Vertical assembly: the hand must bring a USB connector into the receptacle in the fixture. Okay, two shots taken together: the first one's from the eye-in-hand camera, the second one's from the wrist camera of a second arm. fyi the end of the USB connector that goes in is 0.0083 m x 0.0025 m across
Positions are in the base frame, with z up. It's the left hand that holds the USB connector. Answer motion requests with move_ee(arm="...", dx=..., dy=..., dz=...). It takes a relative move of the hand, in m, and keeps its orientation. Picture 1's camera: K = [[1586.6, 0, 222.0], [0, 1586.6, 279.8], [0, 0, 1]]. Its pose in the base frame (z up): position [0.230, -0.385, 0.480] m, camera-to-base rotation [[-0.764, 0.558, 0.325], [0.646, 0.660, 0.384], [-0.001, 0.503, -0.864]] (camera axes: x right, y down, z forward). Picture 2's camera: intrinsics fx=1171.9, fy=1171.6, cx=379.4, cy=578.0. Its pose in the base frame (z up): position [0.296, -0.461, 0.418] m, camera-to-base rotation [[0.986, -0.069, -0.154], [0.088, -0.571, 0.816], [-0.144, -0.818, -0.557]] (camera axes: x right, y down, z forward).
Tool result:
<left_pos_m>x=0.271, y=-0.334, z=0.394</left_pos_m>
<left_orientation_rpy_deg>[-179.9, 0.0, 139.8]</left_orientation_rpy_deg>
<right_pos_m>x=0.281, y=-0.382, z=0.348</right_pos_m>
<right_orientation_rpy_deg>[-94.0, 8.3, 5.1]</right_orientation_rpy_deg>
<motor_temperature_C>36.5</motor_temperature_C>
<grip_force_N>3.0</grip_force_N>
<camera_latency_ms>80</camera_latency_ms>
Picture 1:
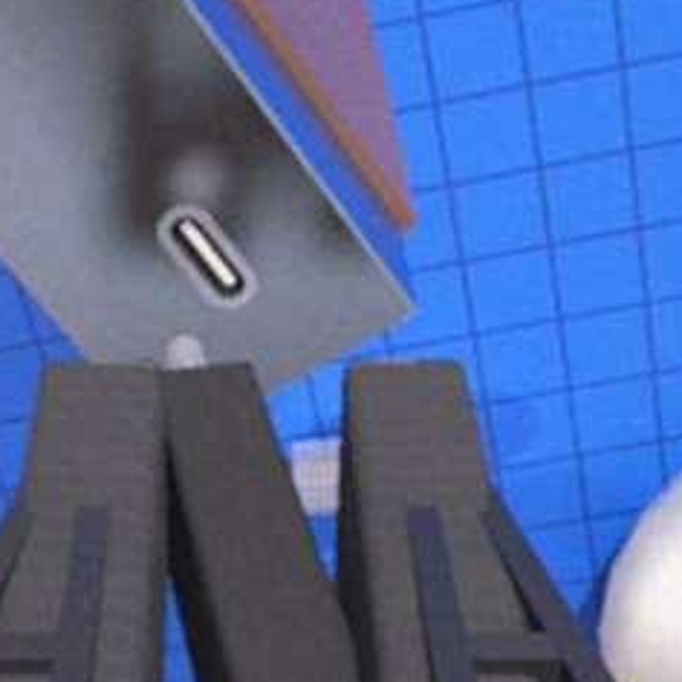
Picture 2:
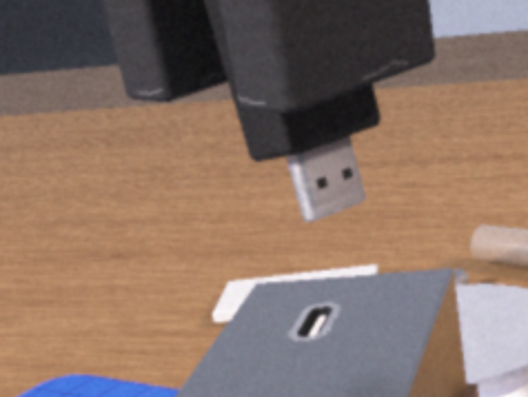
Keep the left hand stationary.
move_ee(arm="left", dx=0.000, dy=0.000, dz=0.000)
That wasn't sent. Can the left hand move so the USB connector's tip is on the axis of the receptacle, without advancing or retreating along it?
move_ee(arm="left", dx=-0.004, dy=-0.002, dz=0.000)
